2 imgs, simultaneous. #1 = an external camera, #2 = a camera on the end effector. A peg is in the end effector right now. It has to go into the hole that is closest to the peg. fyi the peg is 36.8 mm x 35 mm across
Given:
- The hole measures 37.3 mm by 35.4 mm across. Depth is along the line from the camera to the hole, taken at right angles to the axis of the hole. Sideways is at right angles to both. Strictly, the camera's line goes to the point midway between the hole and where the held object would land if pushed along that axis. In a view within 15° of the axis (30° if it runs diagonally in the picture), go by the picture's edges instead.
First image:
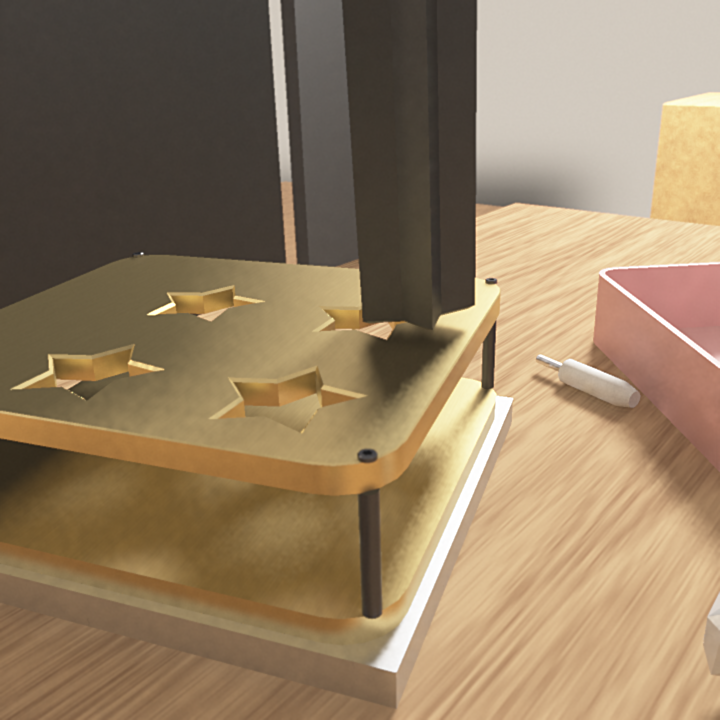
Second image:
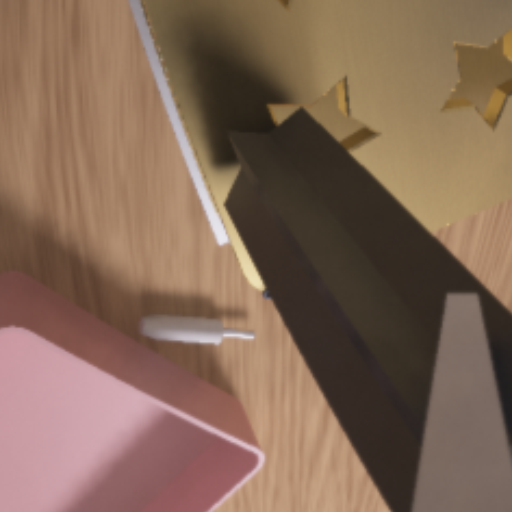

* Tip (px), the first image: [414, 310]
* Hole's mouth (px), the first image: [367, 317]
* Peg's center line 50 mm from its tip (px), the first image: [409, 151]
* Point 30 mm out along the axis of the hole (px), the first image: [365, 227]
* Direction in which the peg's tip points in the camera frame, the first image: [0.06, 0.89, 0.45]
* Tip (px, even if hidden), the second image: [275, 164]
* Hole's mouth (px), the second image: [319, 138]
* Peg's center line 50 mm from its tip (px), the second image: [332, 241]
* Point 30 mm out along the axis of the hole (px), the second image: [356, 182]
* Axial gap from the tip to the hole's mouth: 3.9 mm
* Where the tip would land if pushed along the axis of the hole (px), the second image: [271, 158]
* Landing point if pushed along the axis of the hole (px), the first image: [414, 321]
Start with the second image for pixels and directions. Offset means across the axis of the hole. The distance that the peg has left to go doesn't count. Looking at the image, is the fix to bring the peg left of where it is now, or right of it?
The fix is to bring it right.
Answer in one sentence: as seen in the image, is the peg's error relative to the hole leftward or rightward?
Its error is leftward.
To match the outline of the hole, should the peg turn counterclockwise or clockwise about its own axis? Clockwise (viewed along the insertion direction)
Counterclockwise
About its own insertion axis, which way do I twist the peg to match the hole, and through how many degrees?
Counterclockwise, through 3 degrees.
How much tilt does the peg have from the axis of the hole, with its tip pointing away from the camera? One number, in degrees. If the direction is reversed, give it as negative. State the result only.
+4
